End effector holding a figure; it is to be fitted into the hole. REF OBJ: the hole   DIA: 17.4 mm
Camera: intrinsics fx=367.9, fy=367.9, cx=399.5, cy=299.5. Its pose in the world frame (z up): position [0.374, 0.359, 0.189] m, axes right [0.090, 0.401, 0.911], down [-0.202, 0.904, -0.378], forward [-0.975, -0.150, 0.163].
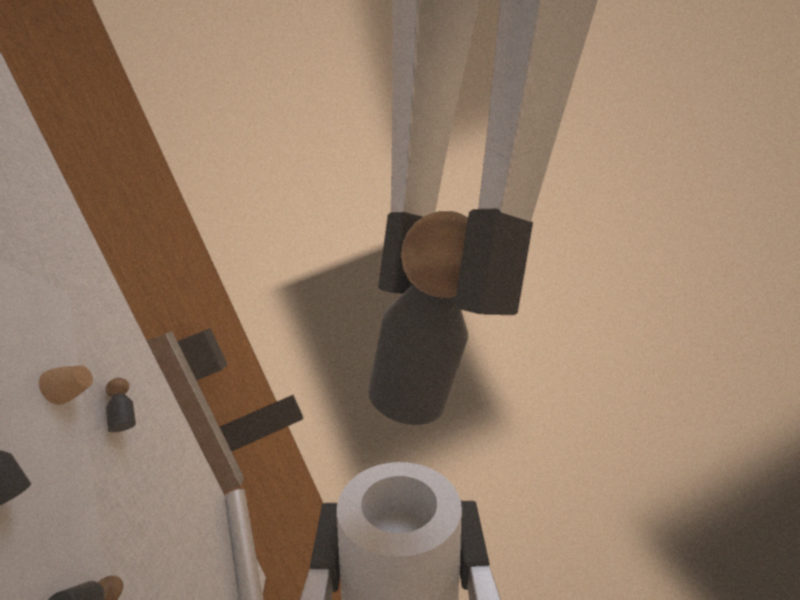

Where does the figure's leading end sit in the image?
[406, 396]
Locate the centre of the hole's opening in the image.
[399, 501]
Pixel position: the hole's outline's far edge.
[399, 475]
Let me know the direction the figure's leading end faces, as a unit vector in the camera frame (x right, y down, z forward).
[-0.20, 0.88, 0.43]
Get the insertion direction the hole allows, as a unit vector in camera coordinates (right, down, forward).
[0.01, 0.98, 0.21]
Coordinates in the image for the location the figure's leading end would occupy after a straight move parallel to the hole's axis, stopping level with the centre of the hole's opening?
[407, 497]
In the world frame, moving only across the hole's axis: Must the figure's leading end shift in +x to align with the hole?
Yes
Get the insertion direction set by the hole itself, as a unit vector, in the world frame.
[-0.40, 0.85, -0.33]
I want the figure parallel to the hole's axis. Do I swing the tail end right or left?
Left
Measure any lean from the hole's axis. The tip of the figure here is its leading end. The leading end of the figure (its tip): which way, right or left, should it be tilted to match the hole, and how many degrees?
Right, 12°
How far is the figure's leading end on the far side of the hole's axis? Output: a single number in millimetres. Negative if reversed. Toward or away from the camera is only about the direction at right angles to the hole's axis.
1.1
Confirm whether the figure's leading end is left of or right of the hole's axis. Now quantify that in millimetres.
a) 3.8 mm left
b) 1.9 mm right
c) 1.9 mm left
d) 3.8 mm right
b
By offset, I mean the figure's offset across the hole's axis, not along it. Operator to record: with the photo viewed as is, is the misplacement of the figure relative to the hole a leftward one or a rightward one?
Rightward
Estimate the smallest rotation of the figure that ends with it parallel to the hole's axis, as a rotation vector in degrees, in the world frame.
[10, -1, -15]
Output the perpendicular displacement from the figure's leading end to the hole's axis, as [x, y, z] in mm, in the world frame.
[0.9, -0.4, -2.0]
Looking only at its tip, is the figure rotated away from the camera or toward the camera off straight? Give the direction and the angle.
Away from the camera, 14°
